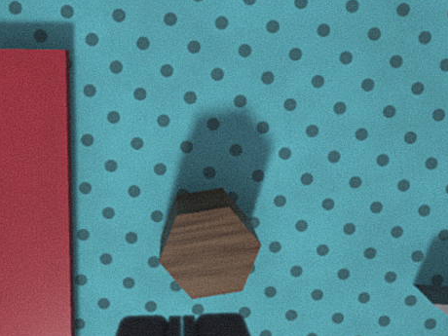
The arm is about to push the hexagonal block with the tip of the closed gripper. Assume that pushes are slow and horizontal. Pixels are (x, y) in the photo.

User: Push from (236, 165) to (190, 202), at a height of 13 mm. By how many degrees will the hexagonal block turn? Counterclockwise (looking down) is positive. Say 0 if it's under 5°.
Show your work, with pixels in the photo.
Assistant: In the photo, it goes mostly left.
The center of mass is at (207, 240).
The push's line passes above the center of mass.
Pushing left, above the center of mass, turns it counterclockwise.
Answer: 20
